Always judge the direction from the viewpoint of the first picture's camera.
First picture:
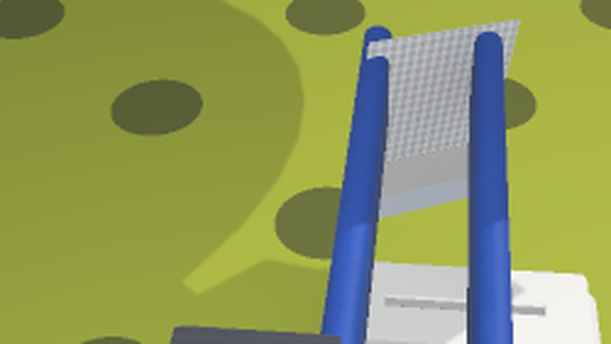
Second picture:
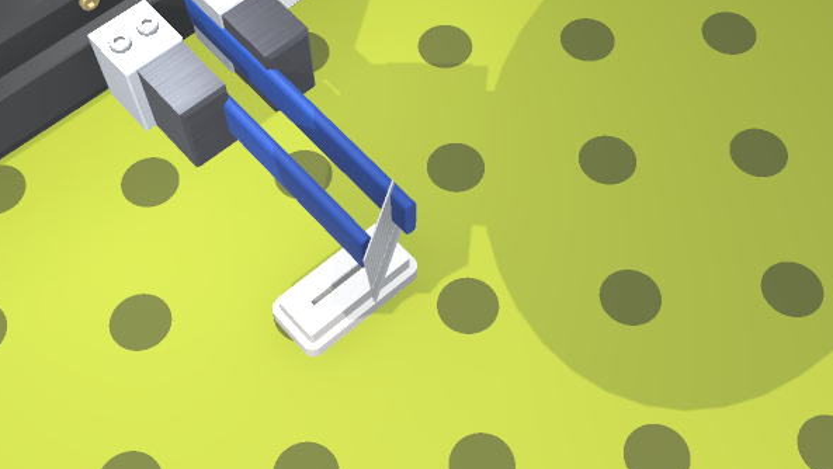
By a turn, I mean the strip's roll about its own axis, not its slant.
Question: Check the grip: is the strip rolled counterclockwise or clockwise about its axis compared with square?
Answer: counterclockwise
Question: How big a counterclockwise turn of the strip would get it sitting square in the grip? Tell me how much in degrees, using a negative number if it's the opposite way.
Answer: -30
